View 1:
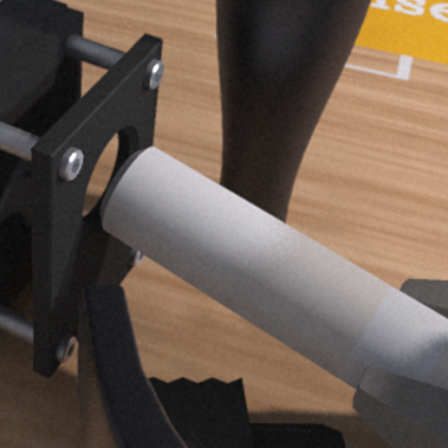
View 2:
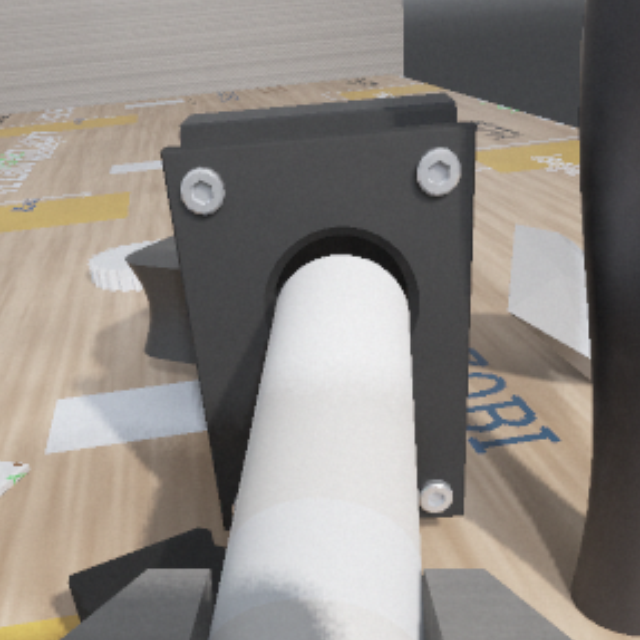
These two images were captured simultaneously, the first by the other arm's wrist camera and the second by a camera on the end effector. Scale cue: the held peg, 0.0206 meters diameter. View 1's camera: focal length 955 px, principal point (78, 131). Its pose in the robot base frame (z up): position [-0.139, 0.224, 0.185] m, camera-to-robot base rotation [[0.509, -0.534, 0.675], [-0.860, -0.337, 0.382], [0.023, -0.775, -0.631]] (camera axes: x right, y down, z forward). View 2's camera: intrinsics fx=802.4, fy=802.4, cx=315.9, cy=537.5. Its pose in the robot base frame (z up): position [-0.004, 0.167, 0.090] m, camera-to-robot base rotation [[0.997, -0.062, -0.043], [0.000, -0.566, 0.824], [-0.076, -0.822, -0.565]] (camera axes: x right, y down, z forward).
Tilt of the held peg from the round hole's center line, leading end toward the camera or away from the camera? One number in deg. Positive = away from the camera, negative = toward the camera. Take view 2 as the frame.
-8

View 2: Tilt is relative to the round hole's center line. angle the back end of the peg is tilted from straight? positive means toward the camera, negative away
-8°

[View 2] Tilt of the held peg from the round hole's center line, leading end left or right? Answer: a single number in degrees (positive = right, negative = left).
+4
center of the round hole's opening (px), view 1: (111, 179)
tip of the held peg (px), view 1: (122, 184)
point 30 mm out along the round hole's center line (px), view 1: (241, 232)
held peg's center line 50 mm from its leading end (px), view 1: (333, 312)
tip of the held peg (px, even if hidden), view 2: (342, 313)
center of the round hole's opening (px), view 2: (341, 307)
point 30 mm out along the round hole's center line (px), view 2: (347, 385)
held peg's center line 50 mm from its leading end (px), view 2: (325, 530)
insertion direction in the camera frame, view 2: [0.00, -0.57, 0.82]
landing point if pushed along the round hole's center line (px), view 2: (341, 308)
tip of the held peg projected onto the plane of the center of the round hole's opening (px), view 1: (111, 179)
